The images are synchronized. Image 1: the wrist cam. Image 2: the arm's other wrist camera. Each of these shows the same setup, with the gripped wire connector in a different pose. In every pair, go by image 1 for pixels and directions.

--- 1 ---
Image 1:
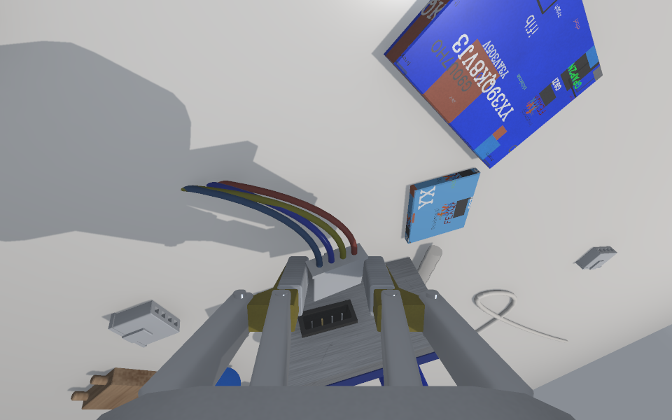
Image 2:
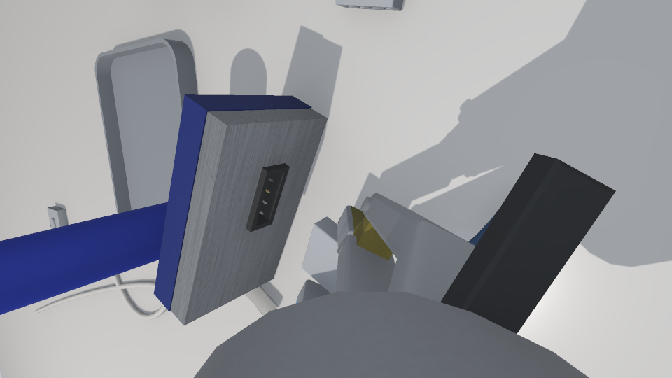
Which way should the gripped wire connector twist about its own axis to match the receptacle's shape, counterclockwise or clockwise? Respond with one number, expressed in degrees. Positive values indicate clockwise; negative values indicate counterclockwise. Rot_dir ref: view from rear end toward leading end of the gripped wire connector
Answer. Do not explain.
9.4
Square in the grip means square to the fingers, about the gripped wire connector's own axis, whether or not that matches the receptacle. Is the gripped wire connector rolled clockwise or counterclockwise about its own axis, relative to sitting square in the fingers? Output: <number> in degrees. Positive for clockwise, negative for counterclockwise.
-25.8
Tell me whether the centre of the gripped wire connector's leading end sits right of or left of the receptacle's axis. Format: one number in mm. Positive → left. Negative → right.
-3.9
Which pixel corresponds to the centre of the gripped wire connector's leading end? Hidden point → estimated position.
(334, 285)
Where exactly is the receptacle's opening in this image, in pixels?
(327, 316)
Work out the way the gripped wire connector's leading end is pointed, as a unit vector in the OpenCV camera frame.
[-0.05, 0.72, 0.69]

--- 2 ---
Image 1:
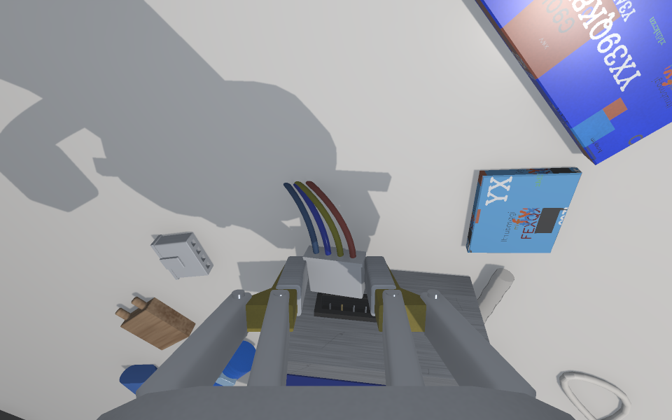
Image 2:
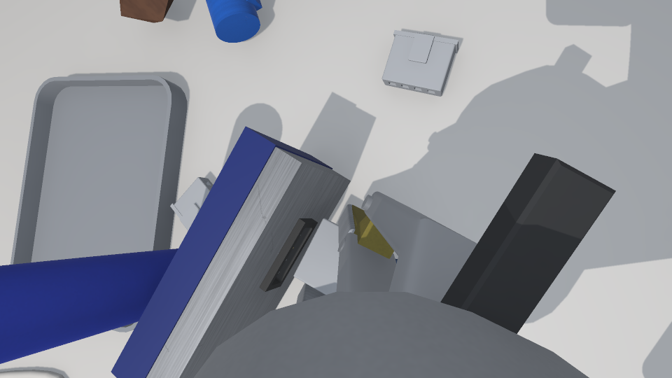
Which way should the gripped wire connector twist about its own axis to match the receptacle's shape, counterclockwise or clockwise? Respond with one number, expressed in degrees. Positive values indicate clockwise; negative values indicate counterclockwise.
-8.8
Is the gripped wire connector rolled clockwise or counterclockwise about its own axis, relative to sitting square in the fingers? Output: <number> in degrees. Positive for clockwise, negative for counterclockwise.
15.1
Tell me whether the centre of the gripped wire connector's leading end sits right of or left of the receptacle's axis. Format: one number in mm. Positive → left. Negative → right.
5.5
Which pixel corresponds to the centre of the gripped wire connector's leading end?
(337, 289)
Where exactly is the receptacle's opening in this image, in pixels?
(348, 303)
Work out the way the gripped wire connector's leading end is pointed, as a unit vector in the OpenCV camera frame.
[0.07, 0.85, 0.52]

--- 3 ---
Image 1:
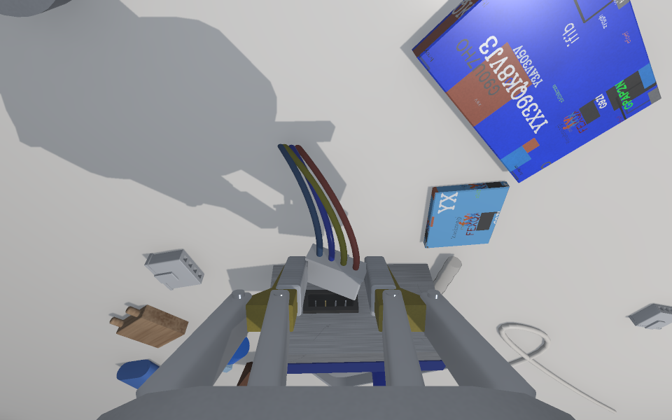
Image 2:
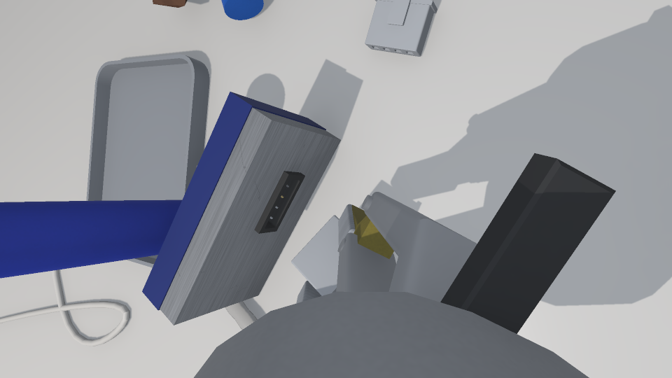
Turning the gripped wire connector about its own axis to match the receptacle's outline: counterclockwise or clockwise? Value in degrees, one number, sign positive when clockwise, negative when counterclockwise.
-21.9
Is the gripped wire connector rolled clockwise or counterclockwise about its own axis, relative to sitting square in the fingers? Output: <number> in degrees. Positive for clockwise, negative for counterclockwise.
20.4
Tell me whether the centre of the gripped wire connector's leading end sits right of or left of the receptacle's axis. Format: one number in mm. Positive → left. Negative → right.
-0.8
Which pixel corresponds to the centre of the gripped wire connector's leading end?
(332, 284)
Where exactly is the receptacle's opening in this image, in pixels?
(330, 299)
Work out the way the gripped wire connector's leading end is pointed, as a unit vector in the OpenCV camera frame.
[-0.10, 0.65, 0.75]

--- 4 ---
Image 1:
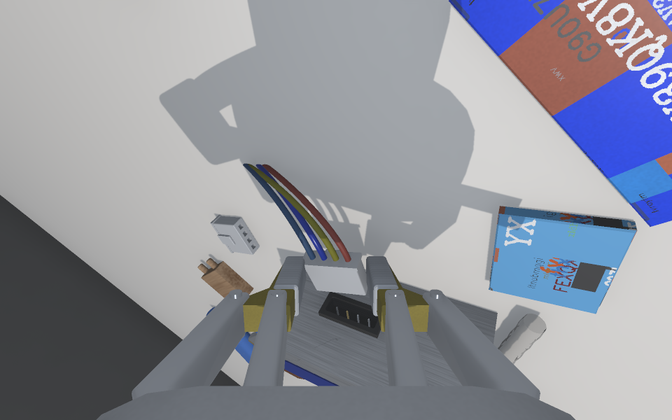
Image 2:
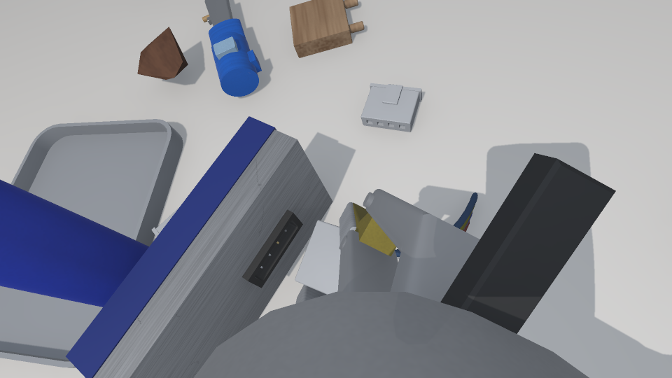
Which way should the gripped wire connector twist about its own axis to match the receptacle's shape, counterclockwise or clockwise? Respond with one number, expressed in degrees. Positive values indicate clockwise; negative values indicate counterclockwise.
9.5
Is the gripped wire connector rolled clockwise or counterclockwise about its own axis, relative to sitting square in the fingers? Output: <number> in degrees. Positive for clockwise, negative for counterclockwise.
16.5
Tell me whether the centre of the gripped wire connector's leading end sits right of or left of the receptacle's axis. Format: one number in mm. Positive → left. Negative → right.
2.8
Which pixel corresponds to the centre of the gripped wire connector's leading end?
(342, 286)
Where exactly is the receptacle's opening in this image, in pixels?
(352, 311)
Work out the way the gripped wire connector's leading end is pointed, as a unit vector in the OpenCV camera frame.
[0.27, 0.72, 0.64]

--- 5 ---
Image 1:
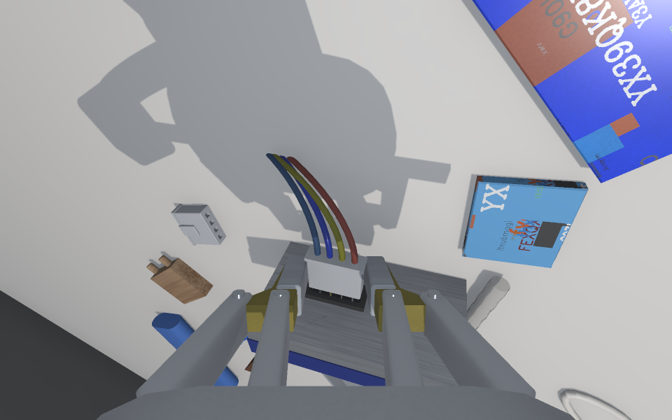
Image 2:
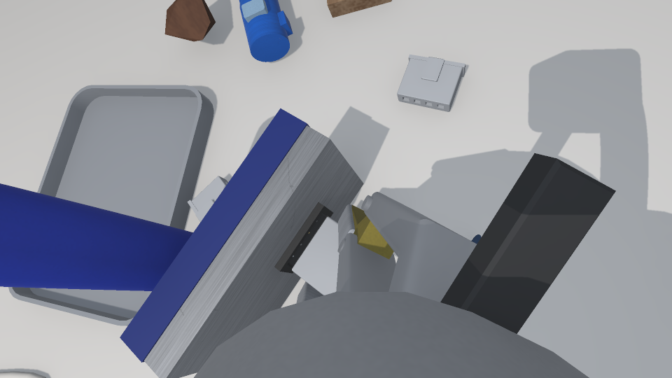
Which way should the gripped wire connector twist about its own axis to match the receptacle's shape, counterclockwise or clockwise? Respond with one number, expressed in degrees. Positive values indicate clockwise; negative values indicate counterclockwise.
0.0
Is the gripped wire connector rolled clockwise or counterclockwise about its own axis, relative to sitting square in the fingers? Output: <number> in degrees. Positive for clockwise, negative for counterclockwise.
16.3
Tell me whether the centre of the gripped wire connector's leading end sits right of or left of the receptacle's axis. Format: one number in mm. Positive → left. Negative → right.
0.0
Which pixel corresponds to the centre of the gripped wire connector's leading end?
(336, 286)
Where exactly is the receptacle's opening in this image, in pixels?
(336, 289)
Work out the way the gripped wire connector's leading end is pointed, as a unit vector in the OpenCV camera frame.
[0.00, 0.76, 0.65]
